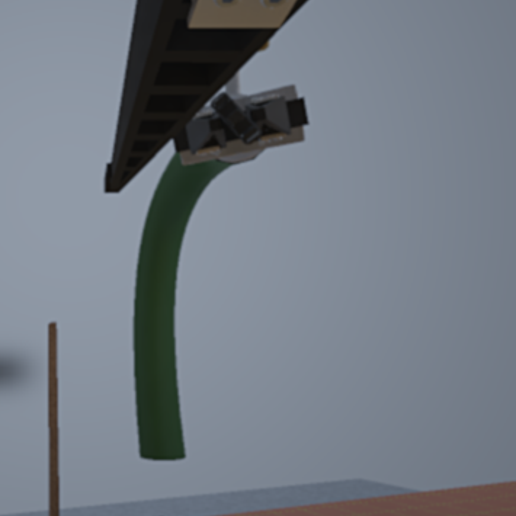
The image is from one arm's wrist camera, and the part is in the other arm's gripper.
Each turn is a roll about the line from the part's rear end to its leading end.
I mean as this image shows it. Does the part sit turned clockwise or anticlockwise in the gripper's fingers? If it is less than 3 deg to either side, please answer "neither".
Anticlockwise
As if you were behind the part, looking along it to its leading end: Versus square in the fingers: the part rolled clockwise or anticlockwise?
Clockwise
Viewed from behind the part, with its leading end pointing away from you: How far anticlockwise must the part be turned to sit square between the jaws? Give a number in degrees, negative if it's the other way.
+29
